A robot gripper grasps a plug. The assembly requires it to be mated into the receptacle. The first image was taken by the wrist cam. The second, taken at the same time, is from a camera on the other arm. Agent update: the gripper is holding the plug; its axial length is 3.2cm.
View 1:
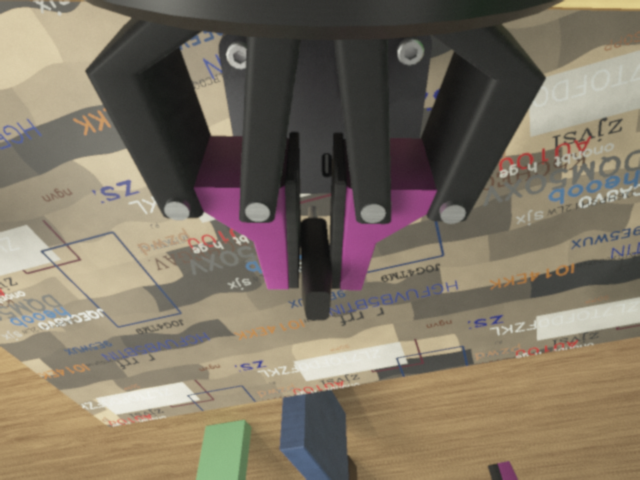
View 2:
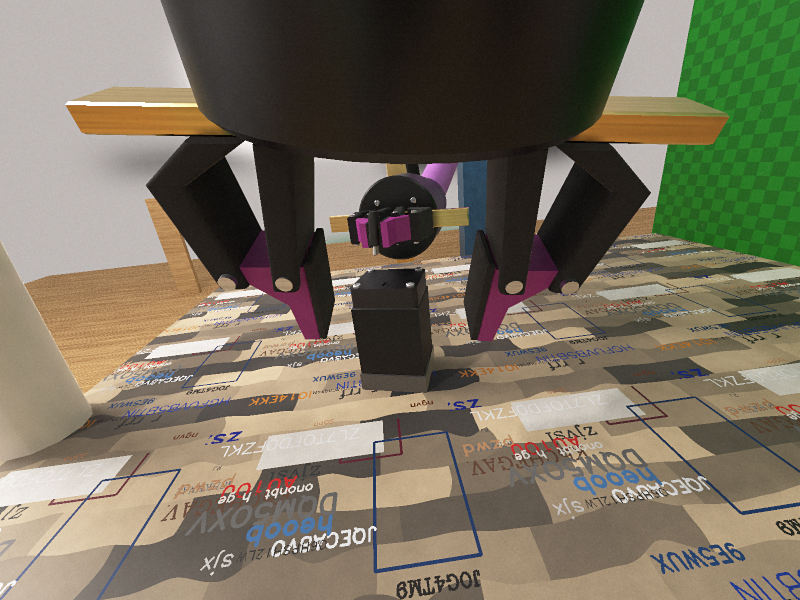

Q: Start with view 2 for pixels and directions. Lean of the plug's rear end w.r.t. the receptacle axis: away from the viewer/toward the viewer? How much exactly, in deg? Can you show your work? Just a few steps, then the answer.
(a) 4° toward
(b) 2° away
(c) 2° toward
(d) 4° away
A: If it were straight, the plug would be seen about 76° from end-on
It's seen about 80° from end-on
Its rear end leans 80 - 76 = 4° away from the viewer, so its tip points toward the viewer
Answer: d

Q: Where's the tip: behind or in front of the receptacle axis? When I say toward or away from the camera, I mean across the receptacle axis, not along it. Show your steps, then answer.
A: View 2: tip at (376, 254), receptacle at (384, 284)
View 1: tip at (312, 218), receptacle at (326, 165)
Let g be the gap along the axis, d the offset away from view 2's camera, and s the offset to the right in view 2
s ≈ -3.8 mm
In view 2 it looks 23.4 mm out along the axis: 0.95 g + 0.32 d = 23.4
In view 1 it looks 13.7 mm out along the axis: 0.56 g - 0.79 d - 0.25 s = 13.7
Solving: g = 24.3 mm, d = 1.1 mm
Answer: behind

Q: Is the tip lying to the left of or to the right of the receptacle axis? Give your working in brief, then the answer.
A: Tip at (376, 254), receptacle at (384, 284)
Gap along the axis ≈ 24.4 mm
Pushed straight in, it lands at (380, 284)
Its miss has a component of 4.8 px to the left
Scale that way ≈ 1.26 px/mm
Offset = 4.8 / 1.26 = 3.8 mm
Answer: left
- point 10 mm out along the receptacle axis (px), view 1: (327, 185)
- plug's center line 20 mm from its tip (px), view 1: (315, 268)
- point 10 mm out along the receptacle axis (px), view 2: (383, 272)
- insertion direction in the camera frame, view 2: [0.10, 0.92, 0.38]
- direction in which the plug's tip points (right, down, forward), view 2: [0.03, 0.95, 0.32]
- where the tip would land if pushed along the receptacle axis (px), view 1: (313, 165)

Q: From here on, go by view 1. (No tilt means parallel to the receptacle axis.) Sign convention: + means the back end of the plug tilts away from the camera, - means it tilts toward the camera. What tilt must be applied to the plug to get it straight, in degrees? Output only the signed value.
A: +4

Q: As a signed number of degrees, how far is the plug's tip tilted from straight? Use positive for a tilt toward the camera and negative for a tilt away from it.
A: -4°
